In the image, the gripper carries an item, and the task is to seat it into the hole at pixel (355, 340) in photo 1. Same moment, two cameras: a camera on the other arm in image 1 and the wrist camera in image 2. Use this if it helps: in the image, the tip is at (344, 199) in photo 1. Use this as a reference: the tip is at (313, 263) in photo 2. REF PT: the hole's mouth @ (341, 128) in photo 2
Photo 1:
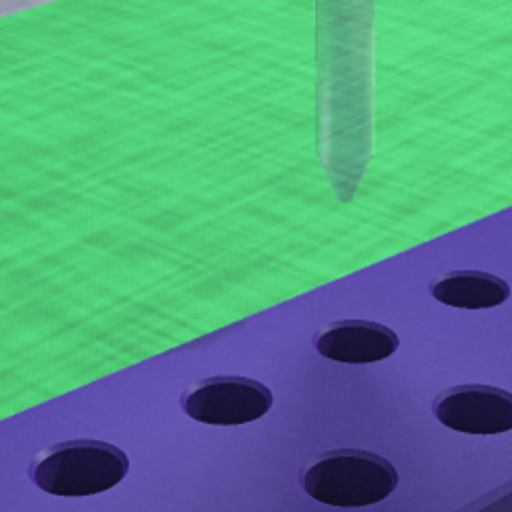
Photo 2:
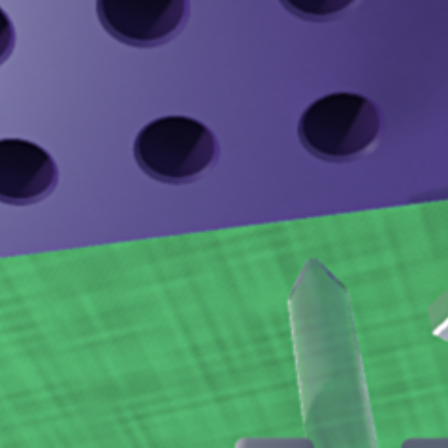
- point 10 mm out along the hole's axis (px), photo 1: (357, 280)
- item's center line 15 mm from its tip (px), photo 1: (344, 102)
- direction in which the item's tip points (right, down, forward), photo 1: [0.01, 0.80, 0.60]
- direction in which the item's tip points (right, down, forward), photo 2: [-0.04, -0.56, 0.83]
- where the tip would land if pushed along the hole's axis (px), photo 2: (305, 186)
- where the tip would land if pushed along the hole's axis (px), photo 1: (342, 302)

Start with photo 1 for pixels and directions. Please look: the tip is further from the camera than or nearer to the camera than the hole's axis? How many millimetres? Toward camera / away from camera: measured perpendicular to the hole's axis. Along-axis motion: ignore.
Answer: 11.6 mm further

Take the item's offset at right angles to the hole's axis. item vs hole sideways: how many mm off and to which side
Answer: 2.1 mm, left

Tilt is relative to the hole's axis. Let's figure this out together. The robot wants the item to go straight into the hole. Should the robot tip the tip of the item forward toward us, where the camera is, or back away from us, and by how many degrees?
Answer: Forward toward us, 2 degrees.

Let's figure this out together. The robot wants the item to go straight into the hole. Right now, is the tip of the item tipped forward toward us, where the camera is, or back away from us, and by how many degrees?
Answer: Back away from us, 2 degrees.
